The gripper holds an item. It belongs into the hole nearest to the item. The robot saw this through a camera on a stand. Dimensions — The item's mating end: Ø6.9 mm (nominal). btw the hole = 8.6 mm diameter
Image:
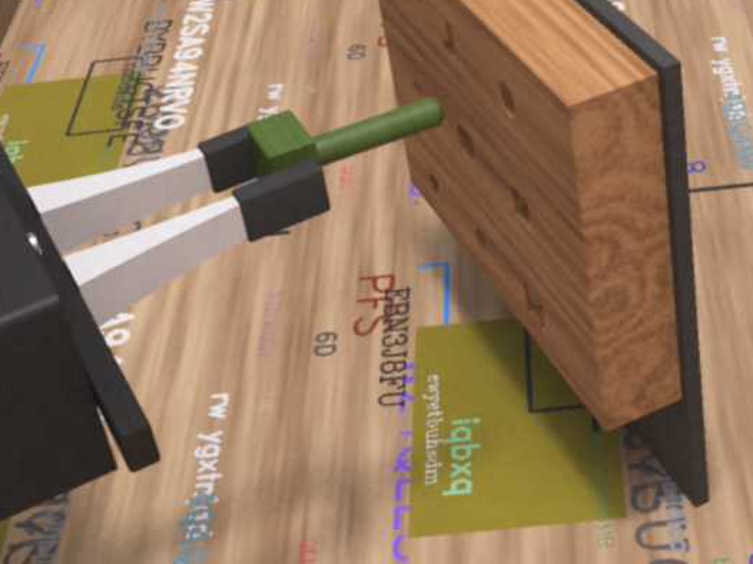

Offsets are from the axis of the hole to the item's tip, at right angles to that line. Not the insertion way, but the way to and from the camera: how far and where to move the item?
1.8 mm farther from the camera
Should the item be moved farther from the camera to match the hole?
Yes
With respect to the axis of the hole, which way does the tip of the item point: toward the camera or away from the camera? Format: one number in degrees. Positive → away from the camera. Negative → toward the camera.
+2
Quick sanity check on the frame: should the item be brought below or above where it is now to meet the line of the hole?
Below
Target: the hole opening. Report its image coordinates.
(506, 99)
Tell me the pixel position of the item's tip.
(439, 110)
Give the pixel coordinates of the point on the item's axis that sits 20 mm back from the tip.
(358, 137)
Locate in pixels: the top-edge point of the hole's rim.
(500, 81)
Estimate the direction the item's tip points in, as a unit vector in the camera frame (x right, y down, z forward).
[0.89, -0.31, 0.33]
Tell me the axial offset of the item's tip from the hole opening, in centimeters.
1.65
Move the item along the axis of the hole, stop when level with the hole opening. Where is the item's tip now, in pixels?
(504, 86)
